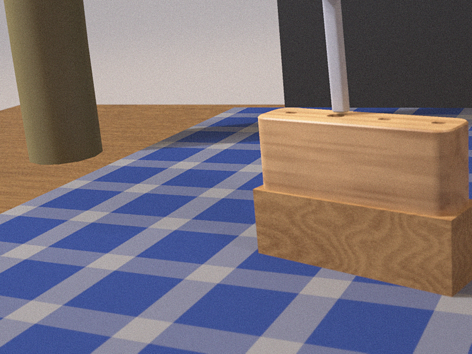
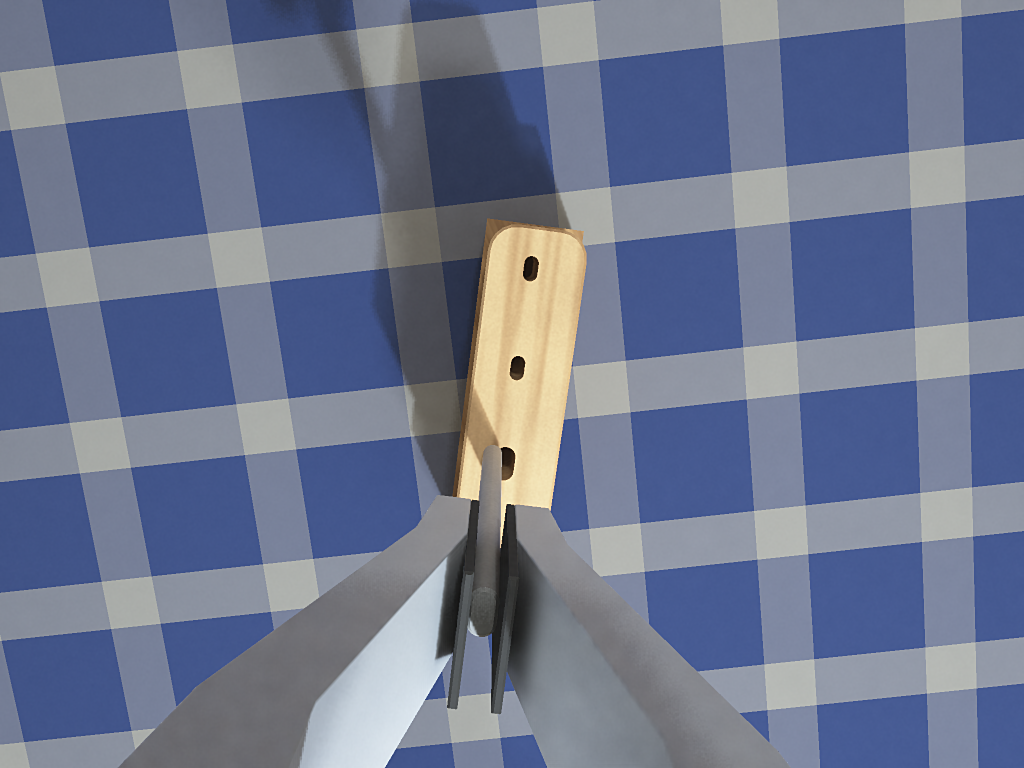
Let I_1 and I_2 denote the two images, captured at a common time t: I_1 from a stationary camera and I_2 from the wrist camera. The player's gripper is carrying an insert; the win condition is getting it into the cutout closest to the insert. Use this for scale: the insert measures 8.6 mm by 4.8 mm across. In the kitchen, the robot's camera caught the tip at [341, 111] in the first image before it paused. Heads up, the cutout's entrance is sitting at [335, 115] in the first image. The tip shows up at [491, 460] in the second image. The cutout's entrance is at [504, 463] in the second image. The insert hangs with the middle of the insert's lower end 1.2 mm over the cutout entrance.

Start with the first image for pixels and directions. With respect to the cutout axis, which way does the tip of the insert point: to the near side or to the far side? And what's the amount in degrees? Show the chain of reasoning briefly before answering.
If it were straight, the insert would be seen about 79° from end-on
It's seen about 80° from end-on
Its tail end leans 80 - 79 = 1° to the far side, so its tip points to the near side
So: 1 deg to the near side

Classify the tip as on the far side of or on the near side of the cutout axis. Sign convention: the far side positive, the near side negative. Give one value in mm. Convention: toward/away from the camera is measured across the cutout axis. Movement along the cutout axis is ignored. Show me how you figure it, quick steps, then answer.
The first image: tip at [341, 111], cutout at [335, 115]
The second image: tip at [491, 460], cutout at [504, 463]
Let g be the gap along the axis, d the offset away from the first image's camera, and s the offset to the right in the first image
s ≈ 2.6 mm
In the first image it looks 1.7 mm out along the axis: 0.98 g + 0.2 d = 1.7
In the second image it looks -3.3 mm across the axis (right is positive): -0.91 d - 0.41 s = -3.3
Solving: g = 1.2 mm, d = 2.5 mm
So: 2.5

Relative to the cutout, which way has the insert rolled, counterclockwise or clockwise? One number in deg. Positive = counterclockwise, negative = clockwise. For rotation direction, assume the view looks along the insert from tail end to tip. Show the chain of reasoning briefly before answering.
Across its tip, its midline runs from [334, 111] to [348, 111]
Matched to the cutout, that would run from [334, 111] to [347, 111]
So it's rolled about 0°
So: 0

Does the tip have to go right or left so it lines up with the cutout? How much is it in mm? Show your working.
Tip at [341, 111], cutout at [335, 115]
Gap along the axis ≈ 1.2 mm
Pushed straight in, it lands at [341, 114]
Its miss has a component of 5.7 px right
Scale that way ≈ 2.2 px/mm
Offset = 5.7 / 2.2 = 2.6 mm
So: 2.6 mm left
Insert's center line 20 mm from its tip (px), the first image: [337, 68]
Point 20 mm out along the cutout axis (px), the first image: [333, 72]
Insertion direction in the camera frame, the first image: [0.09, 0.96, 0.27]
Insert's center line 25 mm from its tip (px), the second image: [489, 493]
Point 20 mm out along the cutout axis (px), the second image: [505, 486]
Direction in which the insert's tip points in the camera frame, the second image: [0.01, -0.20, 0.98]
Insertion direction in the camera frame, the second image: [0.00, -0.15, 0.99]
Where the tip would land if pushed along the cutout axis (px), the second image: [491, 459]
